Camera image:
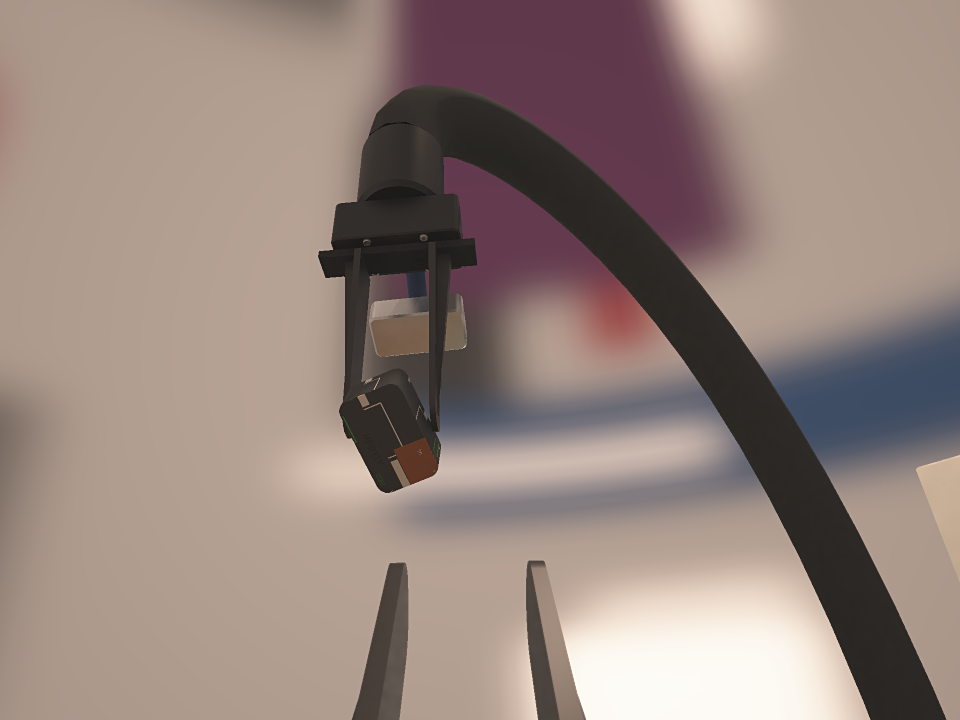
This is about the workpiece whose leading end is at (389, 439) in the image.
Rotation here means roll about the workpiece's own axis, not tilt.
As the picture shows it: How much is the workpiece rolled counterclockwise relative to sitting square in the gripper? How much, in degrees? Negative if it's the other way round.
19
